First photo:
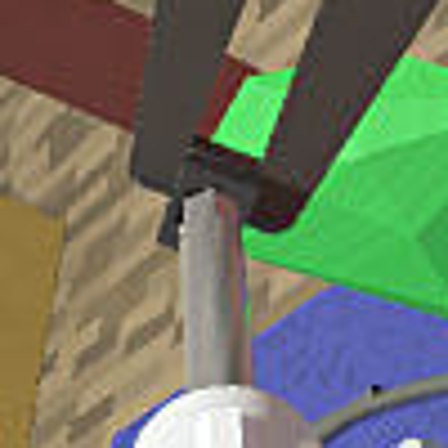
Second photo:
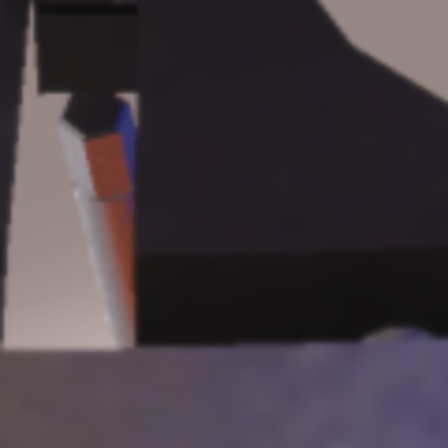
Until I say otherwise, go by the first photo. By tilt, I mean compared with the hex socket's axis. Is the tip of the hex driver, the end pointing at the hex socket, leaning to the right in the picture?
No

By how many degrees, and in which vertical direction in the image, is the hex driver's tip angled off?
8° up

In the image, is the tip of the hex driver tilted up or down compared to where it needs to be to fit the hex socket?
up

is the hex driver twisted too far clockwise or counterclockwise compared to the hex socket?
counterclockwise

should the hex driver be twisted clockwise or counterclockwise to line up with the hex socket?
clockwise

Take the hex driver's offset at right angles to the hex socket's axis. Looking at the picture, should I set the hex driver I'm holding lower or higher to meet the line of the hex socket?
lower

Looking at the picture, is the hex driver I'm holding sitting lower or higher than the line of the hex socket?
higher

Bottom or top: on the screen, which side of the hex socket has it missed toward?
top
